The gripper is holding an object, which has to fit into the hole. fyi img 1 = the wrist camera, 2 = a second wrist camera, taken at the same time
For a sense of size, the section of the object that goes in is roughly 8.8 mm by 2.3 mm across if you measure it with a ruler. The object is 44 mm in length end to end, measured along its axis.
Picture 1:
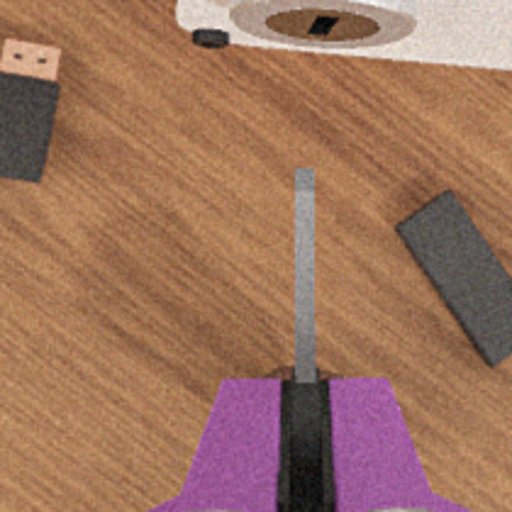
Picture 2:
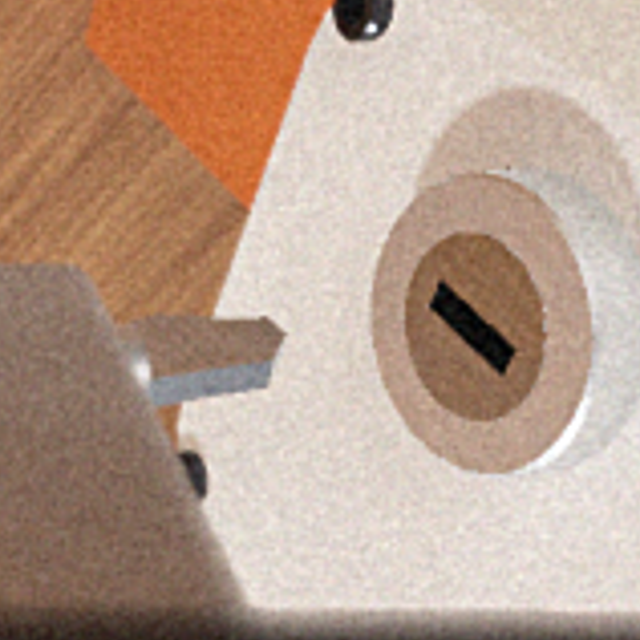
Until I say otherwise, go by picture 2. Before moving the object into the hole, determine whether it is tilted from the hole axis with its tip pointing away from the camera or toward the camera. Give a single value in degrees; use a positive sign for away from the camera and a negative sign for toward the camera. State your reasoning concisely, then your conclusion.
Tip at [274, 338]
10 mm back along its center line: [151, 357]
If it were straight, that would be at [156, 353]
The difference has a component of 5.5 px away from the camera
At about 7.55 px/mm, that's 5.5 / 7.55 = 0.7 mm
Its rear end leans asin(0.7 / 10) = 4° that way, so its tip points toward the camera
=> -4
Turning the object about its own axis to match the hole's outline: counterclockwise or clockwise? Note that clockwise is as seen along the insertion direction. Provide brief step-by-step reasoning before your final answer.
Across its tip, its midline runs from [271, 352] to [277, 324]
Matched to the hole, that would run from [270, 351] to [278, 326]
So it's rolled about 9° counterclockwise
=> clockwise
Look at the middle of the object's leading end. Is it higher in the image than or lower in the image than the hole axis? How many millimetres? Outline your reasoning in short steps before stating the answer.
Tip at [274, 338], hole at [471, 327]
Gap along the axis ≈ 18.6 mm
Pushed straight in, it lands at [477, 313]
Its miss has a component of 13.1 px up in the image
Scale that way ≈ 12.9 px/mm
Offset = 13.1 / 12.9 = 1.0 mm
=> 1.0 mm higher
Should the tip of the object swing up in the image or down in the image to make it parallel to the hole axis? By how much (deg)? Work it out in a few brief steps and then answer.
Tip at [274, 338]
10 mm back along its center line: [151, 357]
If it were straight, that would be at [156, 353]
The difference has a component of 3.4 px down in the image
At about 13.91 px/mm, that's 3.4 / 13.91 = 0.2 mm
Its rear end leans asin(0.2 / 10) = 1° that way, so its tip points up in the image
=> 1° down
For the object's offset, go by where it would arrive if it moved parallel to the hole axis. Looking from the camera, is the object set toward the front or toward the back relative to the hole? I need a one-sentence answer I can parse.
It is set toward the front.
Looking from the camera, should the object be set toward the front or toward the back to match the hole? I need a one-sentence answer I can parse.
It should be set toward the back.
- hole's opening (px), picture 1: [322, 25]
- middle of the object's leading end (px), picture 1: [304, 169]
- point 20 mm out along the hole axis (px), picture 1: [314, 181]
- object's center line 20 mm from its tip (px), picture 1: [305, 330]
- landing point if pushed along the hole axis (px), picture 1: [312, 24]
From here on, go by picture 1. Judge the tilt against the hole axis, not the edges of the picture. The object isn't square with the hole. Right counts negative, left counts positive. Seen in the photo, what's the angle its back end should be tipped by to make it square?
3°
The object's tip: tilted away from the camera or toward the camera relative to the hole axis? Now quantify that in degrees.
3° toward
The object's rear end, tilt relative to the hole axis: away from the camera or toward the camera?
away
